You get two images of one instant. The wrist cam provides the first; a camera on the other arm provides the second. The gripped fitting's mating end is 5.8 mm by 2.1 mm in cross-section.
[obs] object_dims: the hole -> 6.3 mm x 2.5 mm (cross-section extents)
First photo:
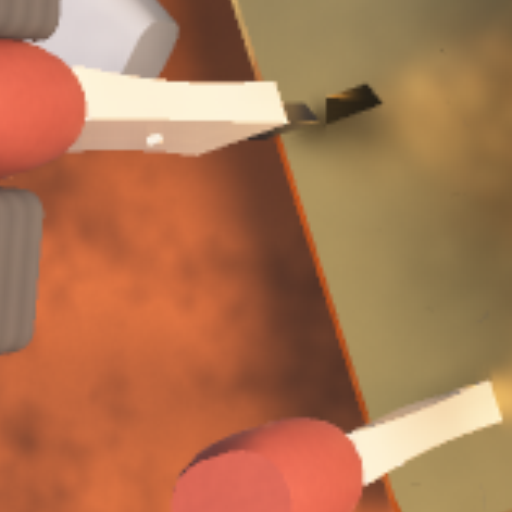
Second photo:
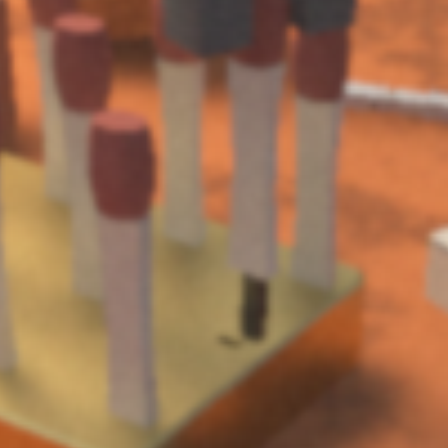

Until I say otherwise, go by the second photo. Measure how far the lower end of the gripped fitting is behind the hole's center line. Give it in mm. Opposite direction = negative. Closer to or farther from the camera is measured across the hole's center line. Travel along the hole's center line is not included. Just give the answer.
-2.9

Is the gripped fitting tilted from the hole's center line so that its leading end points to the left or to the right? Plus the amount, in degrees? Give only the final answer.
0°

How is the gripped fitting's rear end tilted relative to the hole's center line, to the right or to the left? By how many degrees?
0°

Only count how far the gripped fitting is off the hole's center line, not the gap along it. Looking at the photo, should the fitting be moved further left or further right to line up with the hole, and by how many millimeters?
Further left, 4.4 mm
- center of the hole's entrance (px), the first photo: (350, 102)
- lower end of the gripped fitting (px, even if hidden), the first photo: (293, 120)
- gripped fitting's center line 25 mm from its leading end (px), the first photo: (196, 117)
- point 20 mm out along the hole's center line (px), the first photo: (280, 97)
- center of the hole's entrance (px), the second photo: (229, 342)
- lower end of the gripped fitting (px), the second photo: (252, 339)
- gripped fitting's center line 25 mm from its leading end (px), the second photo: (253, 225)
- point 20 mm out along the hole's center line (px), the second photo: (229, 252)
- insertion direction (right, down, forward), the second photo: [-0.03, 0.82, 0.58]
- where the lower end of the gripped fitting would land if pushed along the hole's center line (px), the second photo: (251, 350)
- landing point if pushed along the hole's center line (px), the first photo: (301, 120)
